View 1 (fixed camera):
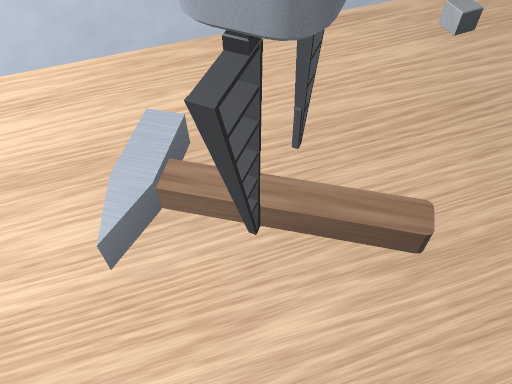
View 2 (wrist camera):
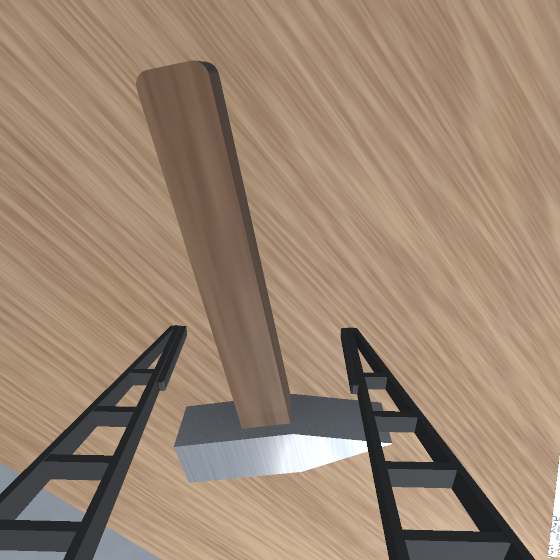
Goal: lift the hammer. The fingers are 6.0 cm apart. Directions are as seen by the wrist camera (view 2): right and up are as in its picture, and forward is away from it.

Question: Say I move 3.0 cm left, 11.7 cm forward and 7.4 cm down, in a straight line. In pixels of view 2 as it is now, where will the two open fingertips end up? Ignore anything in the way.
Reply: (182, 417) and (270, 419)

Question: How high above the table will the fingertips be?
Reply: -1.7 cm

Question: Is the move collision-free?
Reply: No.
